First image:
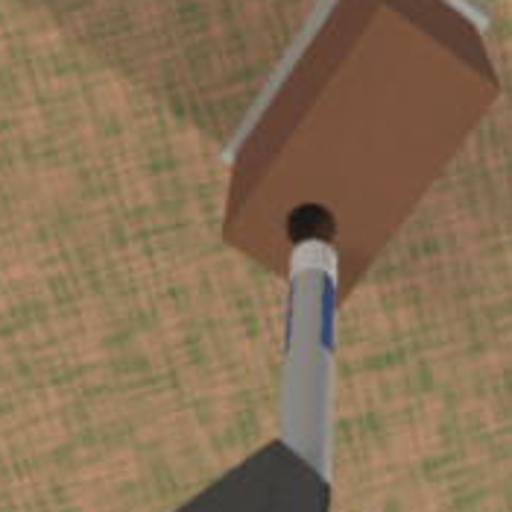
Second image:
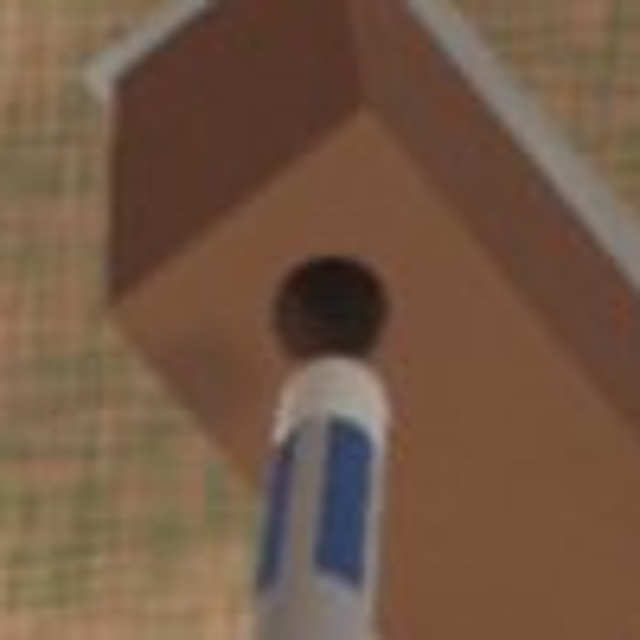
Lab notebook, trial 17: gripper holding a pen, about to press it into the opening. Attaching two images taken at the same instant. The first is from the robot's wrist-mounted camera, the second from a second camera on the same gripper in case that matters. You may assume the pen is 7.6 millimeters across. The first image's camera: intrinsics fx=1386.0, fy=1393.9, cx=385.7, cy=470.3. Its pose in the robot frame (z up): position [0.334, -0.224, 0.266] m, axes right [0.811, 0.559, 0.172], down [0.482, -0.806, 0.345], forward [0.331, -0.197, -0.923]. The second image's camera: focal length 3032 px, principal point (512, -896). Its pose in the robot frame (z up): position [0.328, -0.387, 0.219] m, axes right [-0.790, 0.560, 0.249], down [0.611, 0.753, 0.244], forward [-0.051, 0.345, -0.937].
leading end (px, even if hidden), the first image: (314, 257)
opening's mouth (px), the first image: (310, 227)
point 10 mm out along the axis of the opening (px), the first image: (310, 248)
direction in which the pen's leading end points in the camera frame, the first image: [-0.02, -0.62, 0.79]
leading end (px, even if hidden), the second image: (334, 404)
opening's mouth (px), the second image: (330, 313)
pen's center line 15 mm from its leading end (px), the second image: (323, 502)
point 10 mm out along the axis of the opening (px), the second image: (338, 376)
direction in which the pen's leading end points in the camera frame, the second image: [-0.01, -0.01, 1.00]
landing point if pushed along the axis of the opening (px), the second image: (323, 320)
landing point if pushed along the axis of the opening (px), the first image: (314, 229)
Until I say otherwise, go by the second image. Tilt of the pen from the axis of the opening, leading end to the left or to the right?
right
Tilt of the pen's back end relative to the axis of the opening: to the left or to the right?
left
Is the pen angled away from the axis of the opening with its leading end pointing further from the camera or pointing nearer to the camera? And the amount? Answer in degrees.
further, 4°
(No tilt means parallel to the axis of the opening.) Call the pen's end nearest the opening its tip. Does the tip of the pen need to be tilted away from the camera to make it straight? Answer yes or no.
no
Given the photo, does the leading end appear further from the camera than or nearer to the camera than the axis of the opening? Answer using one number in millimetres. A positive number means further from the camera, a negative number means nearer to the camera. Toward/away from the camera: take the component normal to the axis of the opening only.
0
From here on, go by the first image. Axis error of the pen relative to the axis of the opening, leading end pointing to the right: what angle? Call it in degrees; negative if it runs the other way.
1
